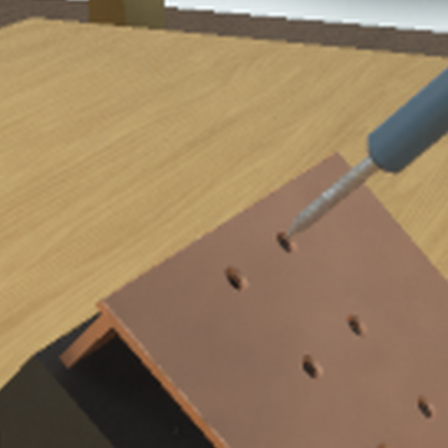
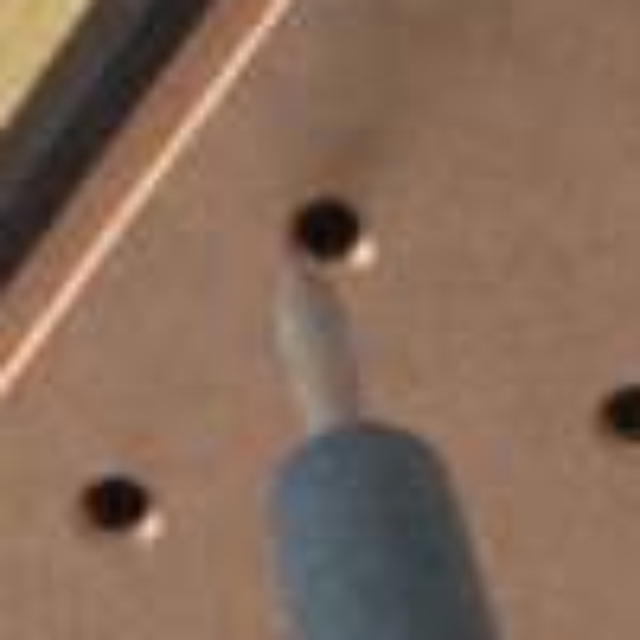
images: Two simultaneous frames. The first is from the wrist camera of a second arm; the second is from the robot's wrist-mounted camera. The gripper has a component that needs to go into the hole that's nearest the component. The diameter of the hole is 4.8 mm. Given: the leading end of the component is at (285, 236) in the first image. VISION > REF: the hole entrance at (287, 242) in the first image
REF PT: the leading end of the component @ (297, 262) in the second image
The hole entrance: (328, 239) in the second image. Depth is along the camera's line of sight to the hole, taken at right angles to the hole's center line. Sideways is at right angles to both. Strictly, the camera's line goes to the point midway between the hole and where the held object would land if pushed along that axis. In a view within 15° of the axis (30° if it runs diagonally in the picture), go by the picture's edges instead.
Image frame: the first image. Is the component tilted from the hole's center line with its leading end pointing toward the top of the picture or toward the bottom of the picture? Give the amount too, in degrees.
up, 3°
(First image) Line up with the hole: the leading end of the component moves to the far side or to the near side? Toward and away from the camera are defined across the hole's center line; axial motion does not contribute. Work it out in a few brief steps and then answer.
The first image: leading end at (285, 236), hole at (287, 242)
The second image: leading end at (297, 262), hole at (328, 239)
Let g be the gap along the axis, d the offset away from the first image's camera, and s the offset downward in the first image
s ≈ -1.5 mm
In the first image it looks 0.6 mm out along the axis: 0.85 g + 0.53 d = 0.6
In the second image it looks 1.5 mm out along the axis: 0.48 g - 0.73 d + 0.49 s = 1.5
Solving: g = 1.9 mm, d = -1.8 mm
=> far side
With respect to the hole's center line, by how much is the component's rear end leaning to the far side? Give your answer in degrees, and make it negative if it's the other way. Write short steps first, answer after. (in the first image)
If it were straight, the component would be seen about 58° from end-on
It's seen about 63° from end-on
Its rear end leans 63 - 58 = 5° to the far side, so its leading end points to the near side
=> 5
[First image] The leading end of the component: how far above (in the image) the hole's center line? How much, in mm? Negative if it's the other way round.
1.5
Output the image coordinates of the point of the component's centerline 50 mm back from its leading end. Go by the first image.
(433, 112)
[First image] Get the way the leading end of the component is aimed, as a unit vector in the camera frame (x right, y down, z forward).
[-0.71, 0.53, 0.46]
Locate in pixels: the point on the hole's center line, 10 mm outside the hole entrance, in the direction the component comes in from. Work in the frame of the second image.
(333, 309)
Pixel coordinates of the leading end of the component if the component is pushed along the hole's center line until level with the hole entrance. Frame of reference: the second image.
(297, 250)
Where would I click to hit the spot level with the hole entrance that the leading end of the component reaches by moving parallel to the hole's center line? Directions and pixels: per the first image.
(280, 241)
